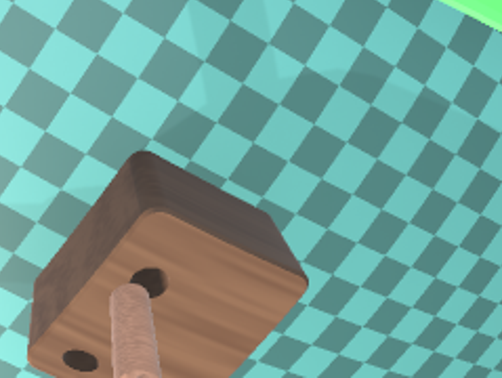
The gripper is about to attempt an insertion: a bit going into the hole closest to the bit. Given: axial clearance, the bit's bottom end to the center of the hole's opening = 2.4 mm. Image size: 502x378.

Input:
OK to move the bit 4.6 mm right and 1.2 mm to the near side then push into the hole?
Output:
Not yet. Swing the bit's back end 4° to the far side, pivoting on its leading end. Then make that move, and guide it straight in.
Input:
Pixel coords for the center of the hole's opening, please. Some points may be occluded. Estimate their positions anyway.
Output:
(149, 283)
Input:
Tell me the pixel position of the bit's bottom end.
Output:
(129, 297)
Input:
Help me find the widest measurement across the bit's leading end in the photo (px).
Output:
31 px
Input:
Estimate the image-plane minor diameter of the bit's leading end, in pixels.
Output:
25 px
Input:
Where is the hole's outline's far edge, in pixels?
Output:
(151, 298)
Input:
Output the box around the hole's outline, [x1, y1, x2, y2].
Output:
[129, 267, 169, 298]
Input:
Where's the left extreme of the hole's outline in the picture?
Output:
(129, 286)
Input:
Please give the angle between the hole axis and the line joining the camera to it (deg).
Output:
35°
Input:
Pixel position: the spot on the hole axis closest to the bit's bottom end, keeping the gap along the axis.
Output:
(150, 289)
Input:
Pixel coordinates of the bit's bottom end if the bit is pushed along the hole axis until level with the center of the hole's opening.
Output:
(128, 291)
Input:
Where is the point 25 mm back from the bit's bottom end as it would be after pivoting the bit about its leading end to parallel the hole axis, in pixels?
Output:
(139, 371)
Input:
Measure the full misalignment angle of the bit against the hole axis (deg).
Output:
4°
